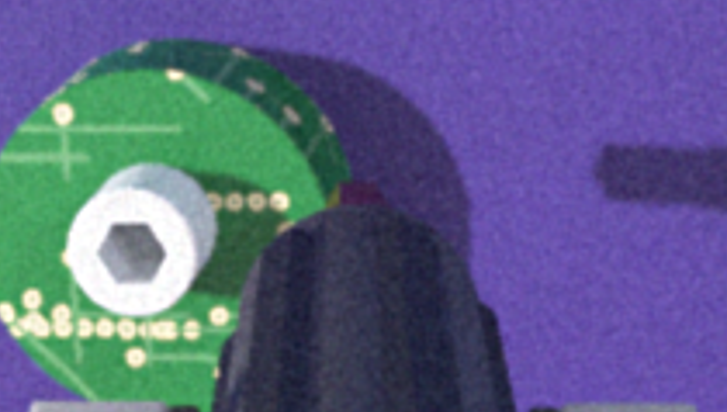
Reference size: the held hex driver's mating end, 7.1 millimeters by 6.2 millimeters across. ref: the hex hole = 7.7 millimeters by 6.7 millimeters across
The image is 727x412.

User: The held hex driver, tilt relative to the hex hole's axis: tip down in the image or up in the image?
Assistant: down

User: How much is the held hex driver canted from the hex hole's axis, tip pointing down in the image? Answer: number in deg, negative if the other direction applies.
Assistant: 4

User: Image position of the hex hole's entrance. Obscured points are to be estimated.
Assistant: (131, 253)

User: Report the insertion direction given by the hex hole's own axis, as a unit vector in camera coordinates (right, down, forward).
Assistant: [0.18, -0.17, 0.97]

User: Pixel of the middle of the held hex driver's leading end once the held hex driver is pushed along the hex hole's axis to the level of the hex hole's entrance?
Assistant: (361, 205)

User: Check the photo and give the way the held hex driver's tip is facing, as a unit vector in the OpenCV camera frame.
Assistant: [0.01, -0.10, 1.00]

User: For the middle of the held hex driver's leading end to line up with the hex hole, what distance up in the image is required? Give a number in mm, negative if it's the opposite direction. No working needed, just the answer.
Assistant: -6

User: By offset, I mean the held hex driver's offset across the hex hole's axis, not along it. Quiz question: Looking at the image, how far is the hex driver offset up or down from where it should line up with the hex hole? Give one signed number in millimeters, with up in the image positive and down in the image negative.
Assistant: +6 mm

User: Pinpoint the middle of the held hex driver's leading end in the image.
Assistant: (357, 212)

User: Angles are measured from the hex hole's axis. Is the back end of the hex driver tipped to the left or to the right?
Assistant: right

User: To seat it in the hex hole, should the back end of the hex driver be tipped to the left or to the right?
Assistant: left

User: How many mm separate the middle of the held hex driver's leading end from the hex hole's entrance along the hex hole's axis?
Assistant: 2 mm
